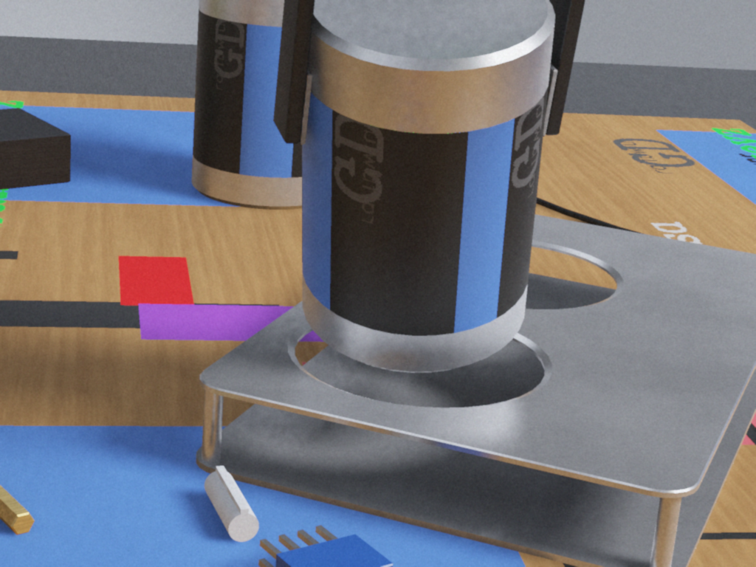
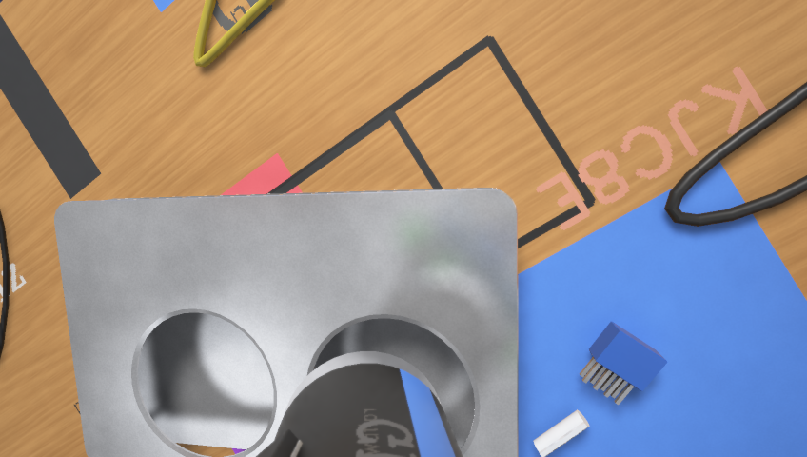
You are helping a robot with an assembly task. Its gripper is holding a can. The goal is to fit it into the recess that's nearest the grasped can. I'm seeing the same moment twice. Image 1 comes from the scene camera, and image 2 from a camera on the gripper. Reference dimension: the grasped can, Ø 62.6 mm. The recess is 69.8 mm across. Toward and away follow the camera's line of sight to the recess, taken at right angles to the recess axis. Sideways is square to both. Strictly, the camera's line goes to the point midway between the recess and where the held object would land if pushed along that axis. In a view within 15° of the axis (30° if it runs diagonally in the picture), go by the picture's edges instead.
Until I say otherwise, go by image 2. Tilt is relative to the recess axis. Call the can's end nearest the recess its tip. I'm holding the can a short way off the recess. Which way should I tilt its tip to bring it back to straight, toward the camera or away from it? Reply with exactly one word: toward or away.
toward

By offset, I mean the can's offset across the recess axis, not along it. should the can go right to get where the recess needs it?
yes

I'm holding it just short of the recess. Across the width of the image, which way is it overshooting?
To the left.

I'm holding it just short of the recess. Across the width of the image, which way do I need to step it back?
To the right.

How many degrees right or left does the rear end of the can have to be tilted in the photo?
14° left.

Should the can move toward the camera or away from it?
toward
